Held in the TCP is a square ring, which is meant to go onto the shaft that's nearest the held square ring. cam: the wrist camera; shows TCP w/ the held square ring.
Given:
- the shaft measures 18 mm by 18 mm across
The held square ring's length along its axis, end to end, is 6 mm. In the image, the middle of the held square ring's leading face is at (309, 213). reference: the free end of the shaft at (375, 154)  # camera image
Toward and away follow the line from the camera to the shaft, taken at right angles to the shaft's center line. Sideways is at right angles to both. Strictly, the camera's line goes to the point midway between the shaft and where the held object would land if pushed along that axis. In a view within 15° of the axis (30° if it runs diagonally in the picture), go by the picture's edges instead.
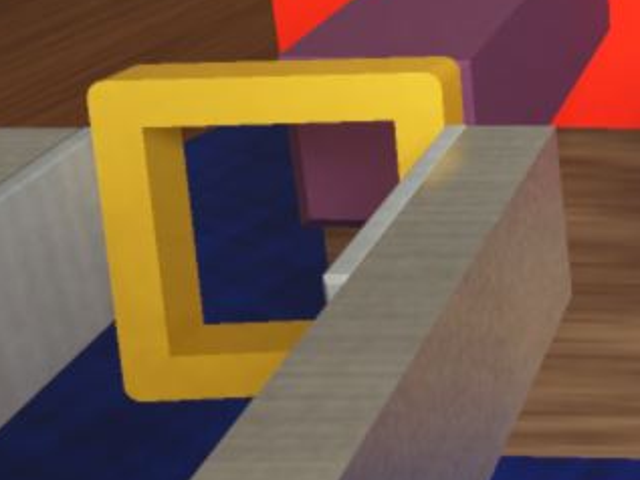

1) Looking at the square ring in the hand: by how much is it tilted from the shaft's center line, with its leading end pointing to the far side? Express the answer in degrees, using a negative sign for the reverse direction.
9
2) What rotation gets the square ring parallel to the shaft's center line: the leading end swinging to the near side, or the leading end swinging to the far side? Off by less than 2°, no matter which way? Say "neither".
Near side
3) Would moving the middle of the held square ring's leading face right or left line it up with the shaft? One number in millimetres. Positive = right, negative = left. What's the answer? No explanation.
0.8
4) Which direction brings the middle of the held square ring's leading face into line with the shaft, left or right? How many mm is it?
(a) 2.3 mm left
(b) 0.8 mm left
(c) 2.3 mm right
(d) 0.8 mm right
d
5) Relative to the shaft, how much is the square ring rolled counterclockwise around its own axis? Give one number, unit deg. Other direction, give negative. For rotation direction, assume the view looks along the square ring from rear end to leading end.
2
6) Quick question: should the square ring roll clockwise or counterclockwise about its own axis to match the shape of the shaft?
Clockwise
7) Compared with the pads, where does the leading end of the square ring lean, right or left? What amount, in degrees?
Left, 4°
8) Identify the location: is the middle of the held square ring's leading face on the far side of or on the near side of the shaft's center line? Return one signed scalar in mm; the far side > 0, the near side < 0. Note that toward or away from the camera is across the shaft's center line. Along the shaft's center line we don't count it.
1.3
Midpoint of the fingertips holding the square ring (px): (292, 209)
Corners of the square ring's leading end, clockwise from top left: (125, 64), (459, 55), (481, 354), (162, 368)
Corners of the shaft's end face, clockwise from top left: (291, 84), (442, 88), (455, 222), (310, 218)
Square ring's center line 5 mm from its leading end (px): (284, 236)
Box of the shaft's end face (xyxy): [291, 84, 455, 222]
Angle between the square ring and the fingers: 9°
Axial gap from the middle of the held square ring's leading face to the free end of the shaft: 10.5 mm
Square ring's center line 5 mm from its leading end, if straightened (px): (281, 244)
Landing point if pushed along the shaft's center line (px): (360, 158)
